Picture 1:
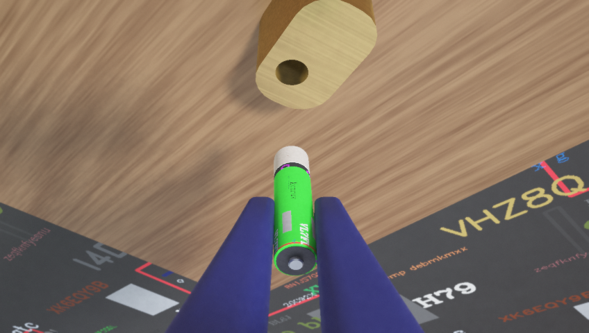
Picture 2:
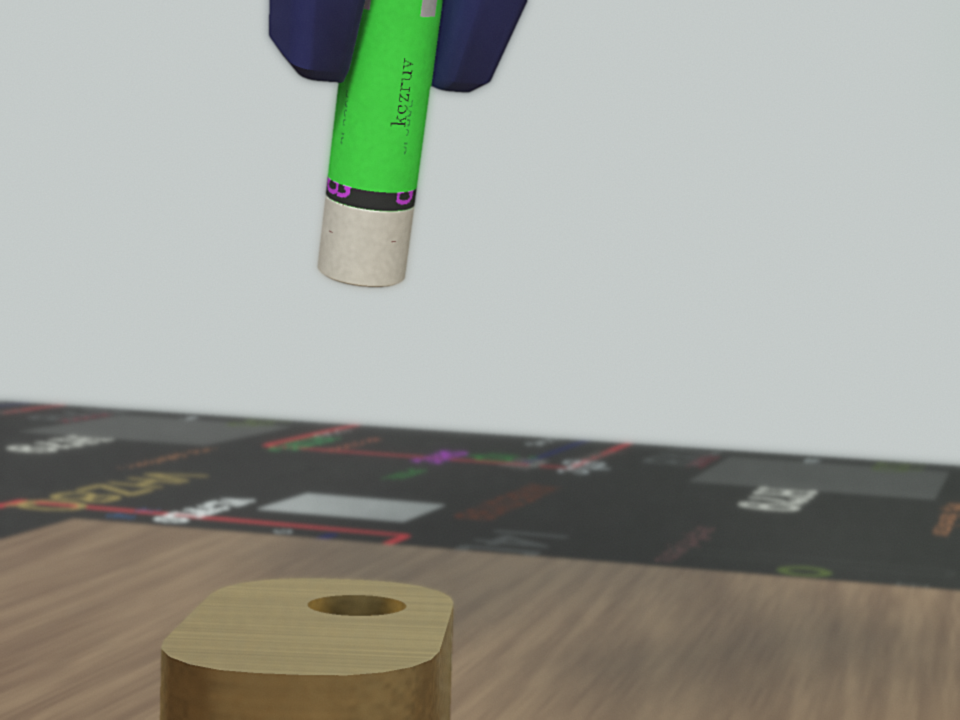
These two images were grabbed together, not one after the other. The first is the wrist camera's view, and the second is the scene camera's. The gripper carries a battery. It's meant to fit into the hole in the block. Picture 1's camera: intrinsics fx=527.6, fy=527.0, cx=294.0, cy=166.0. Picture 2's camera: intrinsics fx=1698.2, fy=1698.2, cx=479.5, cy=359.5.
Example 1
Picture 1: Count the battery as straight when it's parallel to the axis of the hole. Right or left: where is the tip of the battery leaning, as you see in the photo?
left

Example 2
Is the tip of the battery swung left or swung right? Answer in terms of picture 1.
It's swung left.

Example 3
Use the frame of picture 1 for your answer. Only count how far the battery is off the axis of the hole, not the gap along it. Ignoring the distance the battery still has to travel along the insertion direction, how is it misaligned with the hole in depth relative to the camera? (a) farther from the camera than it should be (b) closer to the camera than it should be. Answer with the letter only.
a

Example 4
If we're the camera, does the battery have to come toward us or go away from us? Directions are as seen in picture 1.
toward us

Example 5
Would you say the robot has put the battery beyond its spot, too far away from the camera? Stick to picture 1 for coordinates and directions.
Yes

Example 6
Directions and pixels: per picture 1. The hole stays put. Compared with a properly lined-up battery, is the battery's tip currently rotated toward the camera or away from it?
The tip is rotated 17° away from the camera.

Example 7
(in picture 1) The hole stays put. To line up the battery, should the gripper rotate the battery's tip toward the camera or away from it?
Rotate the tip 17° toward the camera.

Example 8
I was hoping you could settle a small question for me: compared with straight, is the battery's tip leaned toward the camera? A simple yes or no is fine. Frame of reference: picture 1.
No
